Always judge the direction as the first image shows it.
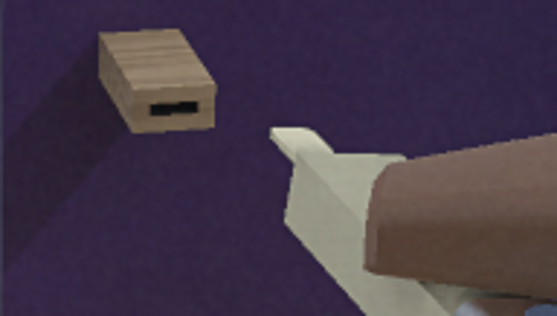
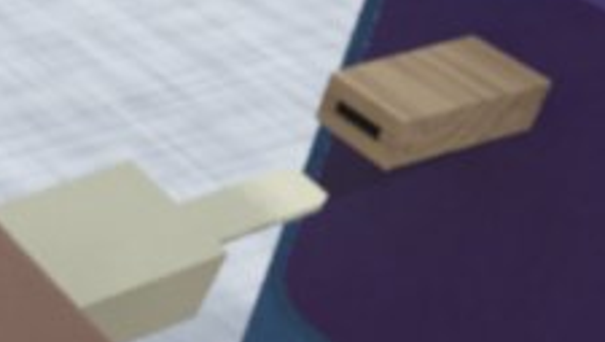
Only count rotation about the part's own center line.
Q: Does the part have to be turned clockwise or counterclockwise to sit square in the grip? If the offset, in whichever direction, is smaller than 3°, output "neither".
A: Counterclockwise
